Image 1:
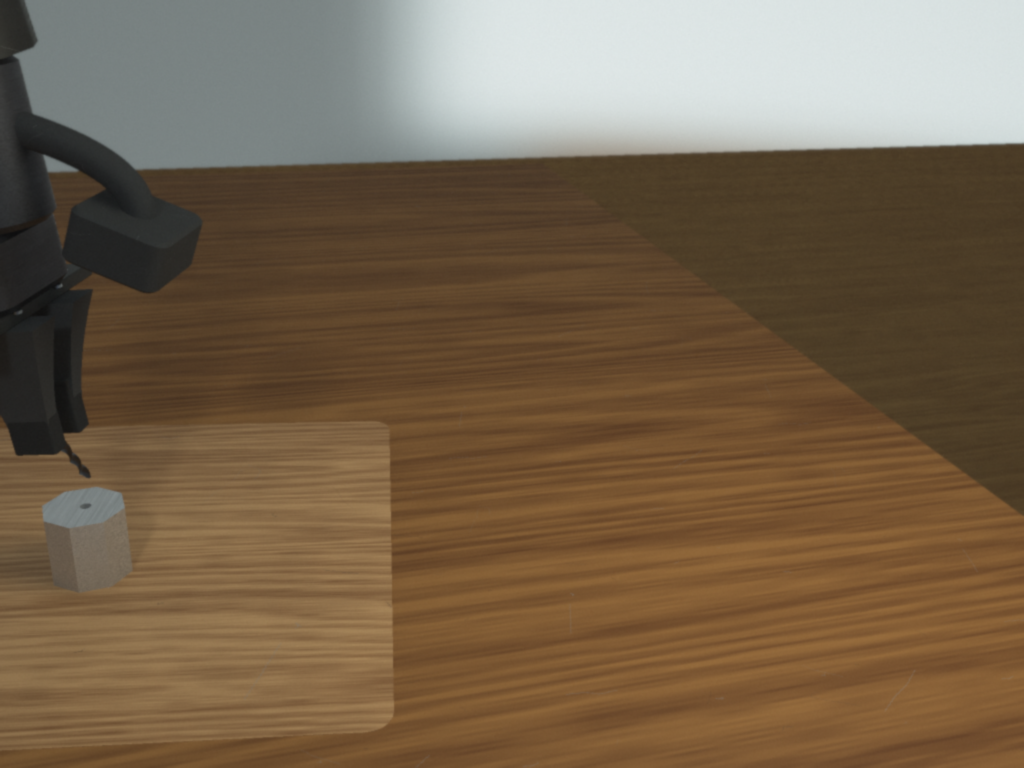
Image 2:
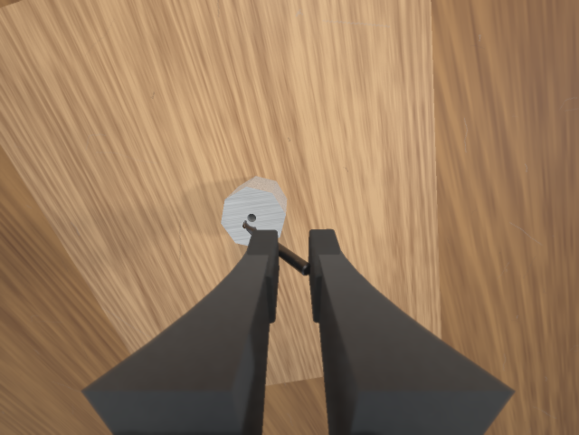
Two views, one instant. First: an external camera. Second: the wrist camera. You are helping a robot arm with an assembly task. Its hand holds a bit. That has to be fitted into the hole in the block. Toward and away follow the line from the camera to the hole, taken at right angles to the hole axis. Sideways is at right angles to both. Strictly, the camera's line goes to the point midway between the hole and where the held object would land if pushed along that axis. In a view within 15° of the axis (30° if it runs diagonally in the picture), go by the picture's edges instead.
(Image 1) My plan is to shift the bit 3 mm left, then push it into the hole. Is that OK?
Not yet. Tilt the bit's back end 16 deg right and 31 deg away from the camera, pivoting on its leading end. Then make that move, and slide it straight in.
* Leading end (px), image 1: (86, 475)
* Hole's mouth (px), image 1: (85, 506)
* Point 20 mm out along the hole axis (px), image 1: (80, 470)
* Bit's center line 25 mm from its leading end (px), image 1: (67, 451)
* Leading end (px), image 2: (244, 224)
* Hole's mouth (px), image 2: (251, 217)
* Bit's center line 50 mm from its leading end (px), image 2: (299, 264)
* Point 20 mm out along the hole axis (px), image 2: (245, 230)
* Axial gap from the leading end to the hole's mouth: 17 mm
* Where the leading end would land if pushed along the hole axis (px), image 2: (249, 214)
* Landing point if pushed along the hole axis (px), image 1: (91, 505)
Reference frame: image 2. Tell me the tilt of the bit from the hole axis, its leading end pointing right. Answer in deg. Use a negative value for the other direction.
-30
